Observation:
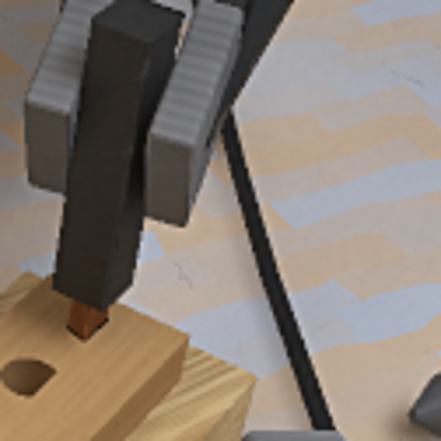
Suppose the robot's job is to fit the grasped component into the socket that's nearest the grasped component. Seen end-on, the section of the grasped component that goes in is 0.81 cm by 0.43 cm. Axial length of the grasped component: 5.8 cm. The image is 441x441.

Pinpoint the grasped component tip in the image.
(85, 324)
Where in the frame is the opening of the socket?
(85, 324)
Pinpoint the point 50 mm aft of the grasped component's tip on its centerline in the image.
(129, 65)
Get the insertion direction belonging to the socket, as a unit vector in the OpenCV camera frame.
[-0.11, 0.74, 0.67]
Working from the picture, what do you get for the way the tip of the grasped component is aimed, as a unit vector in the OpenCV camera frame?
[-0.11, 0.74, 0.67]
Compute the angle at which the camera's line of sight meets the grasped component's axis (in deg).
53°
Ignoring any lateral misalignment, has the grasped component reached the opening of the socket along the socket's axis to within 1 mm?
Yes
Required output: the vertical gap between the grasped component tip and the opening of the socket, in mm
0.2 mm
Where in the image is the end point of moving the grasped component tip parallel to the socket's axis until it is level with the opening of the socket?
(85, 325)
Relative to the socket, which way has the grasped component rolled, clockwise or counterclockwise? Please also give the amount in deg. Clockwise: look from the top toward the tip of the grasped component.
Can't tell exactly from this view: somewhere between 25° clockwise and 4° counterclockwise. I'd look again from closer, or from another side.
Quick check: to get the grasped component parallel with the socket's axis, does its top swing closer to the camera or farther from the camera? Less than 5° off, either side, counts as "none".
none
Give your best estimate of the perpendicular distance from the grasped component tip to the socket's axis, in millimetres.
0.1 mm
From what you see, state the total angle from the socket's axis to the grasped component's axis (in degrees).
0°
